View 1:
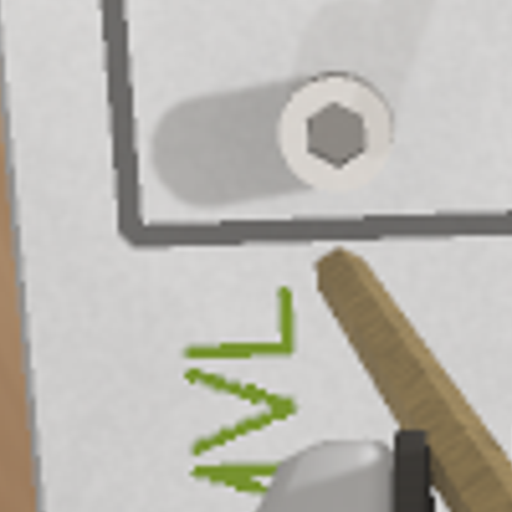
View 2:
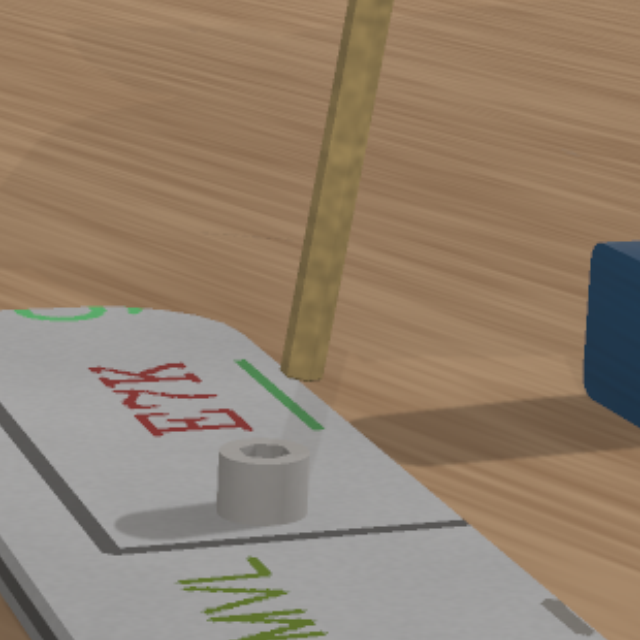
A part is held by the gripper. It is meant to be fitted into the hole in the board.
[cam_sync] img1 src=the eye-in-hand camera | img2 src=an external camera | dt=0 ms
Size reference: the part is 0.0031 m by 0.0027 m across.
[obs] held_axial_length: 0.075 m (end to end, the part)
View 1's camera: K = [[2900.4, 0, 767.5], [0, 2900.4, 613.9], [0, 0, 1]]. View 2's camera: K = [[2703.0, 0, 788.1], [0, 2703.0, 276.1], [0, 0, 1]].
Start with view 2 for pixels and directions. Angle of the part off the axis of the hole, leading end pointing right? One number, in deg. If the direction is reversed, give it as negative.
-8

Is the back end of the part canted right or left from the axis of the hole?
right

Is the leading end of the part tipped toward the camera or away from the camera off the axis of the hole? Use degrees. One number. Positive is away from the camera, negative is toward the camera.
-1

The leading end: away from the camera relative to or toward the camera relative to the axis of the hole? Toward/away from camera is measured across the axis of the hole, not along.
toward

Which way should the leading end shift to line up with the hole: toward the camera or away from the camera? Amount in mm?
6.7 mm away

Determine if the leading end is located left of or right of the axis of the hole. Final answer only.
right
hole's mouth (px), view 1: [336, 134]
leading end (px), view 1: [339, 272]
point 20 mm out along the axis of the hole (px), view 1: [321, 169]
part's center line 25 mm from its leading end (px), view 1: [390, 349]
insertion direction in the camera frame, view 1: [-0.10, -0.25, 0.96]
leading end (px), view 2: [300, 376]
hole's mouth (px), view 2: [264, 451]
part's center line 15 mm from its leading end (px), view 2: [338, 174]
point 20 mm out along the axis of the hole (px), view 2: [275, 188]
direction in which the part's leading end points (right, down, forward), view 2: [-0.21, 0.96, 0.17]
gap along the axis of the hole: 7.7 mm
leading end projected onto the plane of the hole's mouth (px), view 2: [296, 479]
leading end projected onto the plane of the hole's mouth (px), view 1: [344, 255]
